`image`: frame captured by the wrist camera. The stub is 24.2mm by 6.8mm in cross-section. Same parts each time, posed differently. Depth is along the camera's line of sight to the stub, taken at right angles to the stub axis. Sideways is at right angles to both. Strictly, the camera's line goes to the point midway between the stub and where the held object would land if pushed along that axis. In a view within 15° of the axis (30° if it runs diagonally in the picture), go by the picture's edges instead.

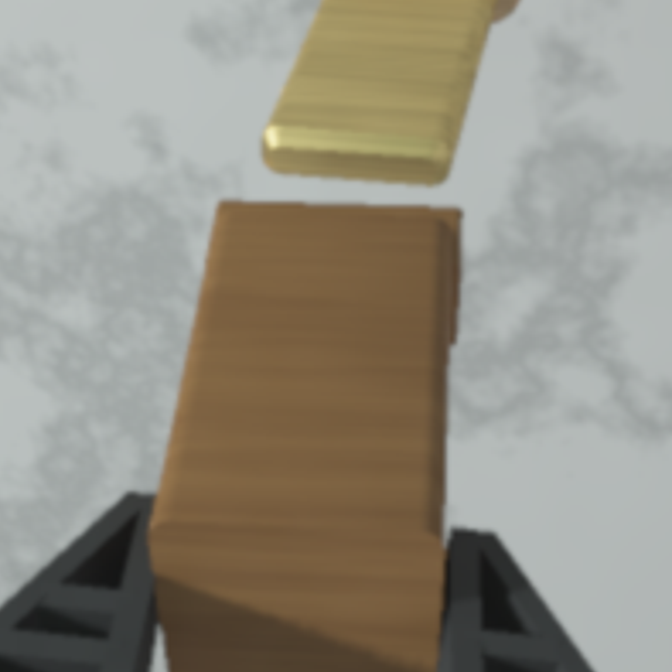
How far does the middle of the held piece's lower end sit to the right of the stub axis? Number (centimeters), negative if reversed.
+0.2
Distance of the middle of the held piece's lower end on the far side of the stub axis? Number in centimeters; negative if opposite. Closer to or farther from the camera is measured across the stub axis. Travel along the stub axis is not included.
+0.3
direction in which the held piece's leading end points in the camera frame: [0.08, -0.73, 0.68]

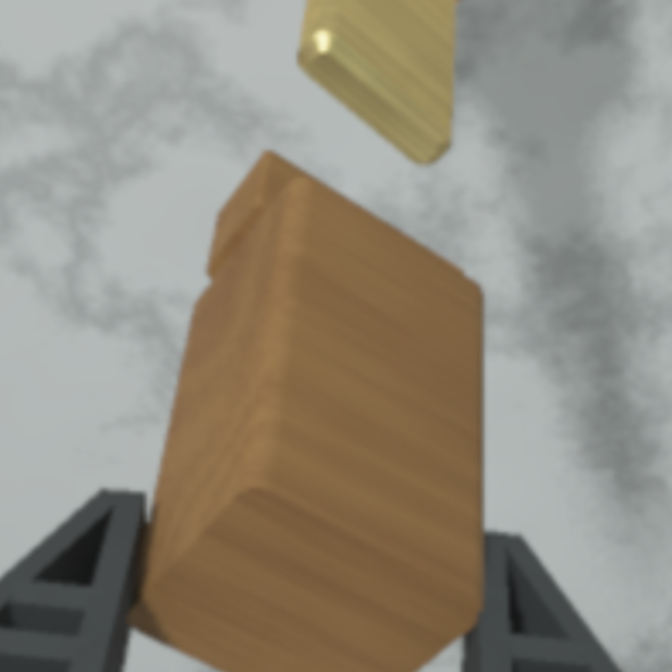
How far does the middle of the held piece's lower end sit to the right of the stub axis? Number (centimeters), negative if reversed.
-0.2
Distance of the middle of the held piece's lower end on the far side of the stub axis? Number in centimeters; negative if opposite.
+0.3
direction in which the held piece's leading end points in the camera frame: [0.08, -0.73, 0.68]

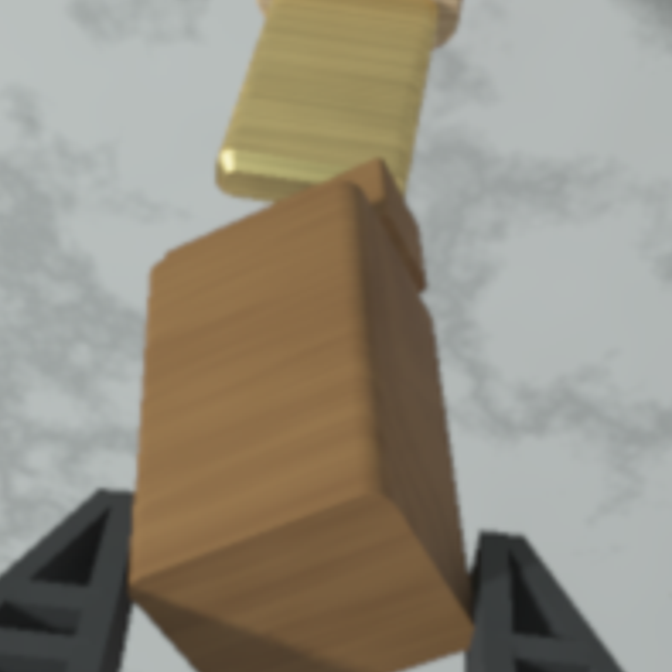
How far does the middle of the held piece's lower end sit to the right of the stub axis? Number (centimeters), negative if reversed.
0.0
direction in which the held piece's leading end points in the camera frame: [-0.03, -0.74, 0.68]

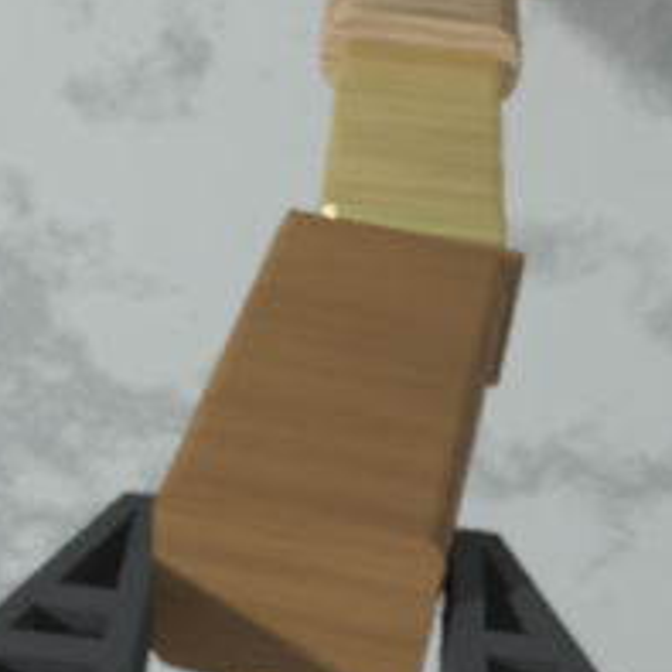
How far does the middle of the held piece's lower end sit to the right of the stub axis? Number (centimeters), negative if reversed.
-0.1
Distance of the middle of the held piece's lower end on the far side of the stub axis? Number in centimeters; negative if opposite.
-0.2
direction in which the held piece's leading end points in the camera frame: [0.22, -0.67, 0.71]

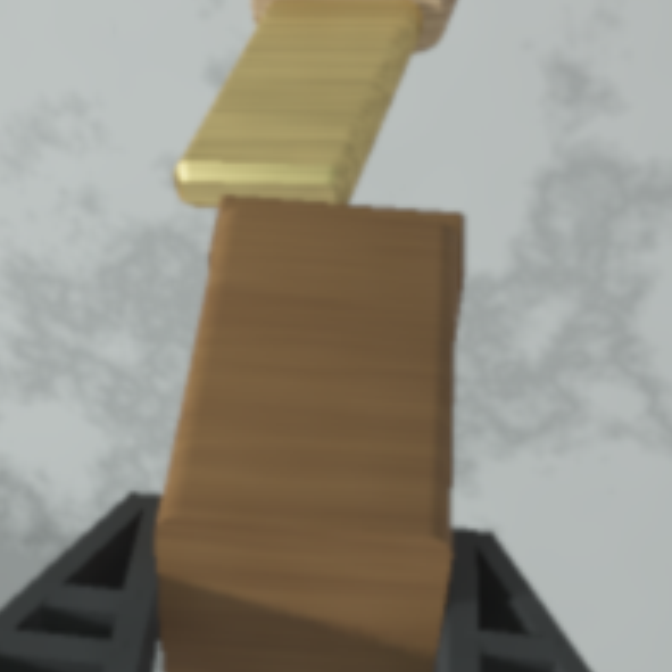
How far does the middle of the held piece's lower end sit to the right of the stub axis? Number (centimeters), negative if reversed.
+1.2
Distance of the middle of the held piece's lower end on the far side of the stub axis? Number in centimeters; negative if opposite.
-0.9
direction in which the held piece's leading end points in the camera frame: [0.08, -0.73, 0.68]

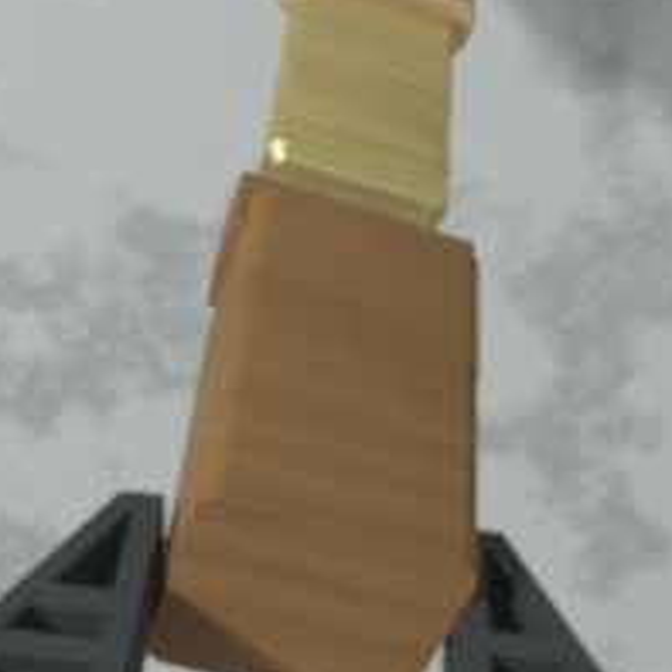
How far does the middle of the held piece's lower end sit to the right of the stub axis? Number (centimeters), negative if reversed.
0.0
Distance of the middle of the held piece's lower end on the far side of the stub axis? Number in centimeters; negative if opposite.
0.0
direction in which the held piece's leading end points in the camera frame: [0.08, -0.73, 0.68]

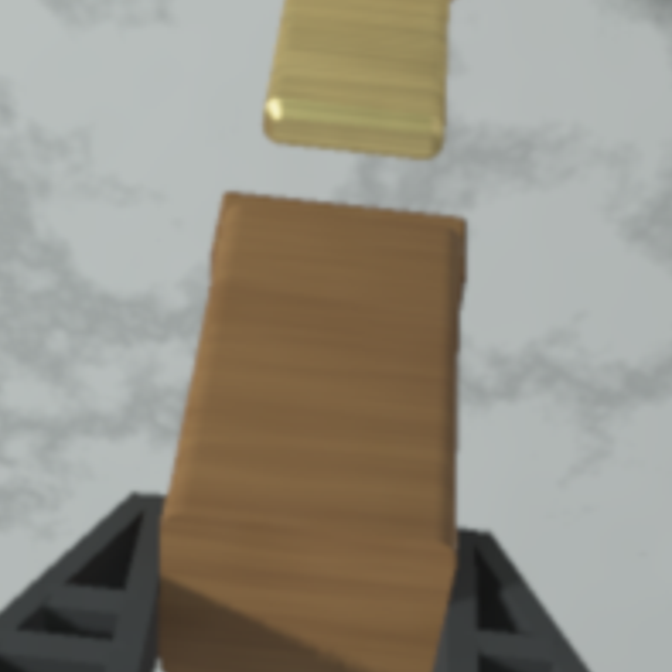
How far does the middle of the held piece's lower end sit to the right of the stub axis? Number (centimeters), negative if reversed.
0.0
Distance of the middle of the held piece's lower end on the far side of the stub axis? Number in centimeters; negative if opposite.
0.0
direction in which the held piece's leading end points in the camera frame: [0.08, -0.73, 0.68]

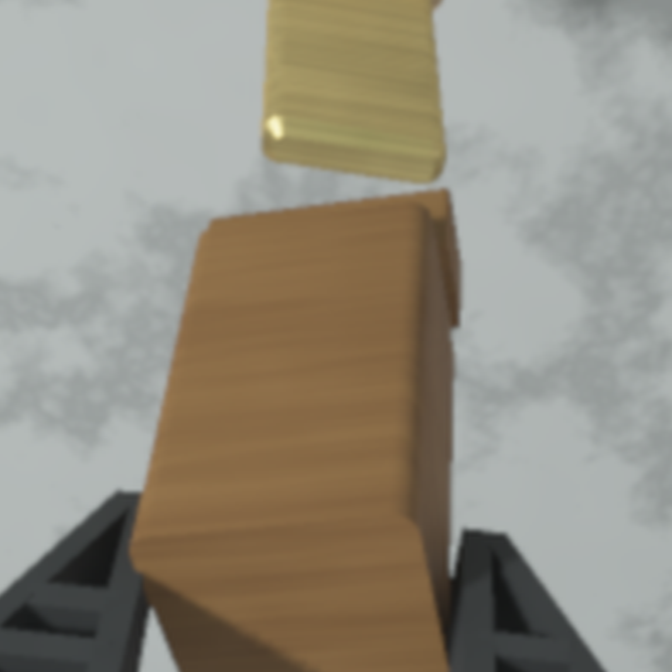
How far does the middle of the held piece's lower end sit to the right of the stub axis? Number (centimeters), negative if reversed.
-0.2
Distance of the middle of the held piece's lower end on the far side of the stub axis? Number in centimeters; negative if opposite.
-0.1
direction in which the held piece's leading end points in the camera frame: [0.08, -0.73, 0.68]
